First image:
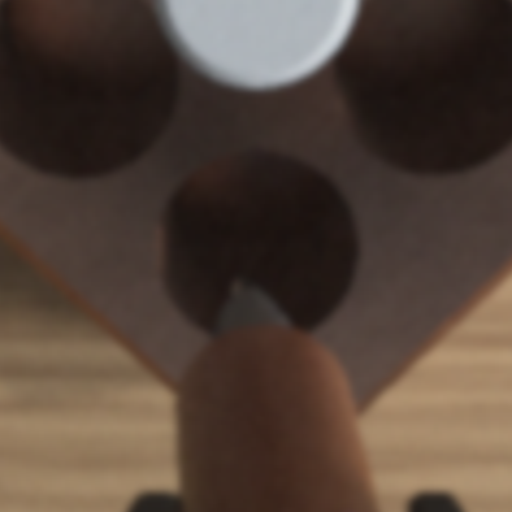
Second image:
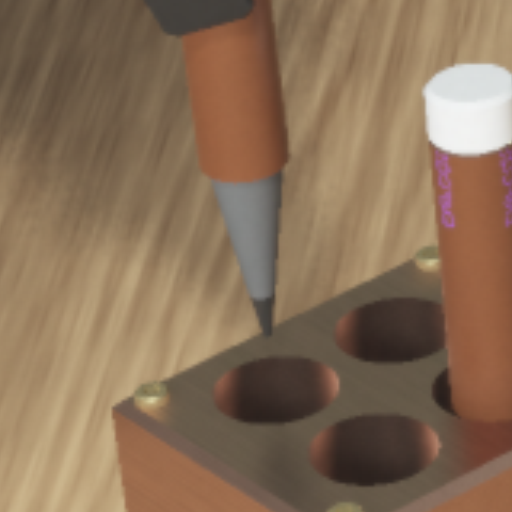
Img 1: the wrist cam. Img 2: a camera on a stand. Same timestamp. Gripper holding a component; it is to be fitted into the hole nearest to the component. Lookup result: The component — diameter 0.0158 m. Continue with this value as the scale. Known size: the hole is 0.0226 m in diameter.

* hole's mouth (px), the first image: (257, 250)
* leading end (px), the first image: (243, 284)
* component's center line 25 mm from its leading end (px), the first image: (255, 363)
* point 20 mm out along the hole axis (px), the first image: (257, 306)
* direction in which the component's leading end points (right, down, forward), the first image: [-0.05, -0.34, 0.94]
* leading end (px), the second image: (267, 334)
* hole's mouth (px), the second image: (275, 389)
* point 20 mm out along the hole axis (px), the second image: (264, 293)
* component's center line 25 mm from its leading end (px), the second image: (252, 215)
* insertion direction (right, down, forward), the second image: [0.14, 0.85, 0.51]
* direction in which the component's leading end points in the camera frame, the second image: [0.15, 0.82, 0.55]
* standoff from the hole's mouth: 10.7 mm
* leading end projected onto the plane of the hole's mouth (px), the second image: (273, 385)
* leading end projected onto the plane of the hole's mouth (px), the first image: (244, 255)
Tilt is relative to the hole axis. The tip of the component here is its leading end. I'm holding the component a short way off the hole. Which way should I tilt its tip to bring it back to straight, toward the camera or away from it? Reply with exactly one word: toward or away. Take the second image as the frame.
toward
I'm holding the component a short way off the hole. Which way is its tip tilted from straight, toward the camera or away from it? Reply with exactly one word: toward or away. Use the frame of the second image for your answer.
away
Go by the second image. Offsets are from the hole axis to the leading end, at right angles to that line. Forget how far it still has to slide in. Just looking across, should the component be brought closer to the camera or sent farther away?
closer
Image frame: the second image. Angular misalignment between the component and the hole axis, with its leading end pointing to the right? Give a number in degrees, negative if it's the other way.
1
